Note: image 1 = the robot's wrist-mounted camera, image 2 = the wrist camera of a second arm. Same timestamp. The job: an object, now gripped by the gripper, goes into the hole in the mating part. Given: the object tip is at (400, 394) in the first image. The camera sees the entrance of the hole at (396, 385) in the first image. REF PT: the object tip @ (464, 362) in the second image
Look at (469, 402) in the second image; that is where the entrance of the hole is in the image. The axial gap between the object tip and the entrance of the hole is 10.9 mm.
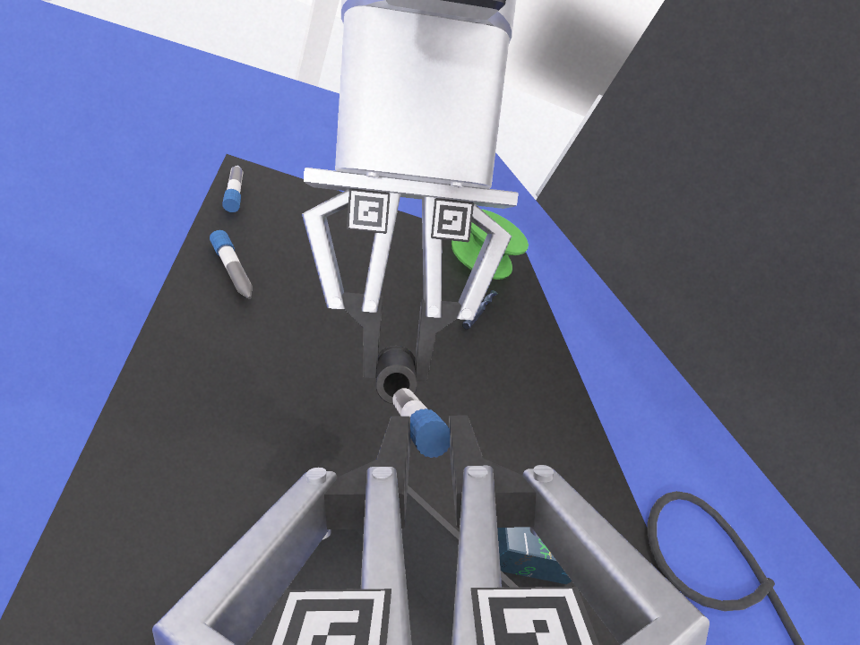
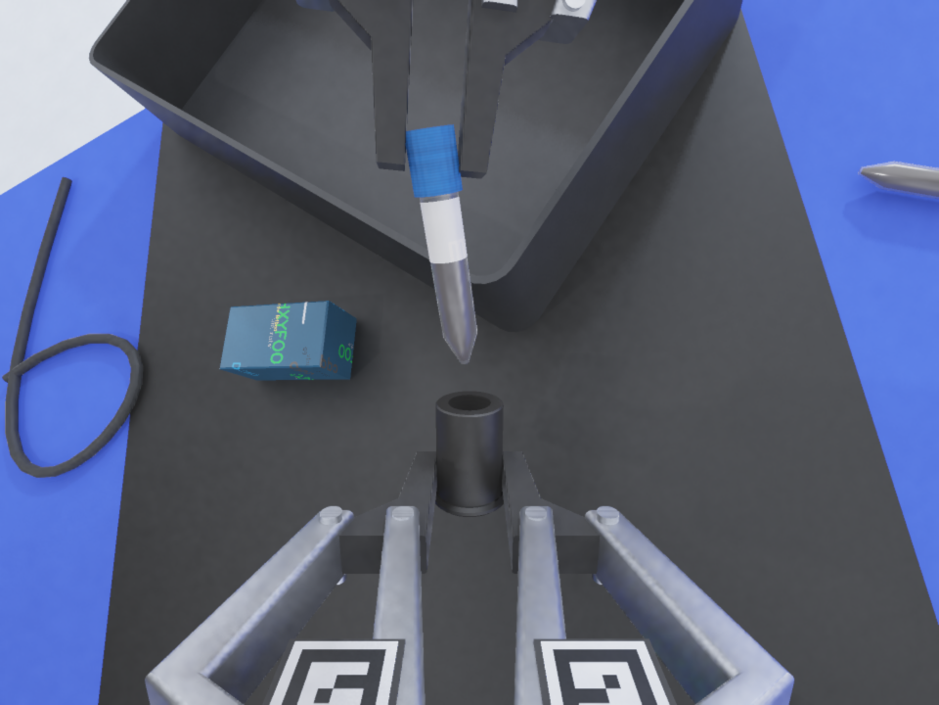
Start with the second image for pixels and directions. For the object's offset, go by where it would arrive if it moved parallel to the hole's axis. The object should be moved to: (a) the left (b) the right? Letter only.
b
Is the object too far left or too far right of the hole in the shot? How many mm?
Left, 1 mm
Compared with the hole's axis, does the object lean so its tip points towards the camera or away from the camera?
Away
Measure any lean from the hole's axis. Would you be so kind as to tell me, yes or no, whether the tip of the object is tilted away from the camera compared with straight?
Yes
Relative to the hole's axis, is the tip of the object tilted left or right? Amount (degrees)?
Right, 8 degrees
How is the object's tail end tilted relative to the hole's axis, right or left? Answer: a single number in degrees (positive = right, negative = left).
-8
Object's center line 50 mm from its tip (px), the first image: (429, 433)
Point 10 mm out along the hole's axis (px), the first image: (397, 393)
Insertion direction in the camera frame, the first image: [-0.09, -0.20, 0.98]
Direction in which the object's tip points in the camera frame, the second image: [0.14, 0.91, 0.40]
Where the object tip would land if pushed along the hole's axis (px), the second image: (464, 402)
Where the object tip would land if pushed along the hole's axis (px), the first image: (399, 385)
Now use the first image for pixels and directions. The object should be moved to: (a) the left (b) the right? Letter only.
a
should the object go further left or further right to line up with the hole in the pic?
further left
